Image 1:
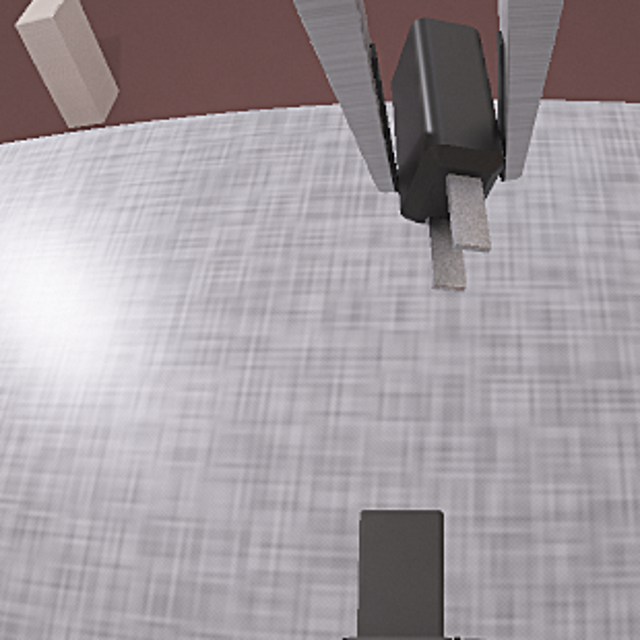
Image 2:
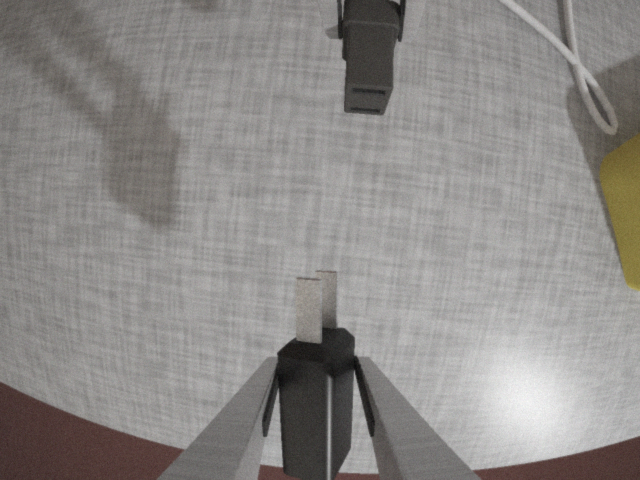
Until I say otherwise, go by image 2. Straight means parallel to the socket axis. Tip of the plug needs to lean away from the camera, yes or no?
Yes

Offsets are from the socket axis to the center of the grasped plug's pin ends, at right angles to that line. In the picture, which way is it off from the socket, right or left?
left

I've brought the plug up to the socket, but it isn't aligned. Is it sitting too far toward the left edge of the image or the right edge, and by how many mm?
The left edge, 9.2 mm

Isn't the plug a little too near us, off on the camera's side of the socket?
No

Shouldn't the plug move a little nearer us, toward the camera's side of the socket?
Yes

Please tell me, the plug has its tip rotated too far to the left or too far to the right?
Too far to the left.

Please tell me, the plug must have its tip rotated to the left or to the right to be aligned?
To the right.

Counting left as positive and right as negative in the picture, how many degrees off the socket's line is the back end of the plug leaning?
-4°
